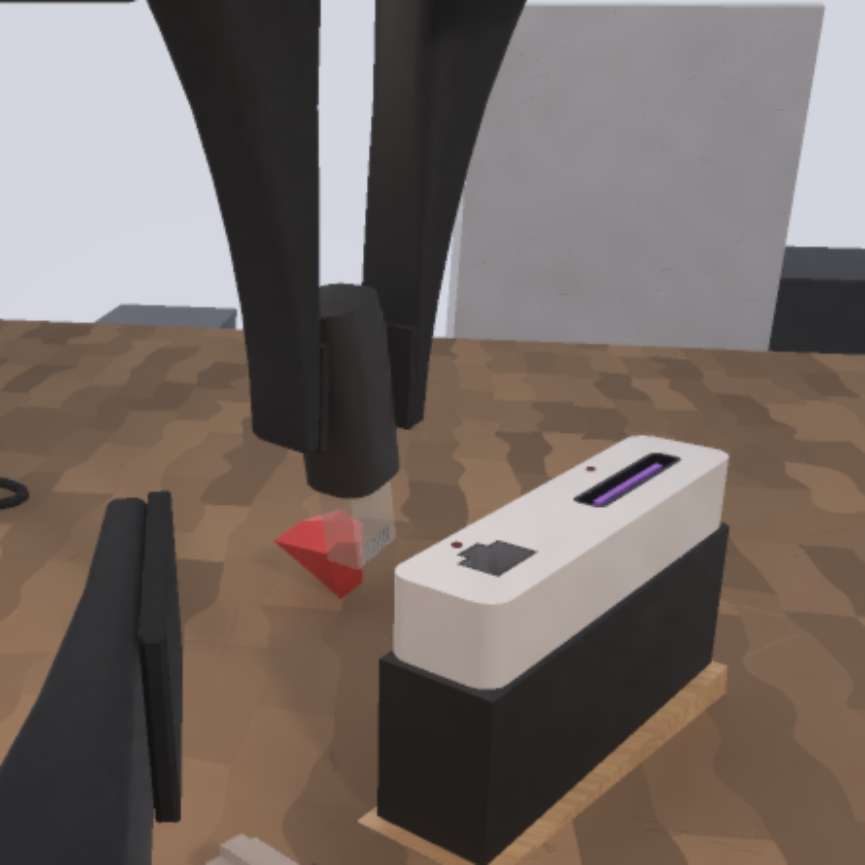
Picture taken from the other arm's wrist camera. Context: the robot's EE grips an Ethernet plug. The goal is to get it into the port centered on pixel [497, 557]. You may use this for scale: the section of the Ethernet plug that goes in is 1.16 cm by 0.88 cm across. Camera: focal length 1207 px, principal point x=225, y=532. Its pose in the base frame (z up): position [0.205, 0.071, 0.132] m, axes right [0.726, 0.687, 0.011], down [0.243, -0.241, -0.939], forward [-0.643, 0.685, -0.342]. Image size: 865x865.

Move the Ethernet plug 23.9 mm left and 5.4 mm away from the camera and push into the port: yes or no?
No. That move goes the wrong way. Tilt the Ethernet plug's back end 5° right and 9° away from the camera, pivoting on its tip. Turn it 2° clockwise, as seen from its back end. Move the Ethernet plug 23.9 mm right and 5.4 mm away from the camera. Then push it straight in.
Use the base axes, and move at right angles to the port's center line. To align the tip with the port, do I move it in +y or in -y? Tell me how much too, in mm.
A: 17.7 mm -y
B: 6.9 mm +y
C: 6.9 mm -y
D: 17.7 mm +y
D
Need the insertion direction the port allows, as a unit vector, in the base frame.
[0.00, 0.07, -1.00]
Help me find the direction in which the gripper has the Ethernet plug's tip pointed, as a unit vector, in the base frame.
[-0.01, 0.26, -0.97]
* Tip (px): x=362, y=549
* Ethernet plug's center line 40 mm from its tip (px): x=337, y=341
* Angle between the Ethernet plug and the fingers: 13°
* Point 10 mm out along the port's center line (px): x=500, y=506
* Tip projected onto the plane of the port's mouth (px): x=362, y=566
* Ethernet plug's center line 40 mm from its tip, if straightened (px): x=363, y=327
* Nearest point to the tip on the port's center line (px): x=498, y=541
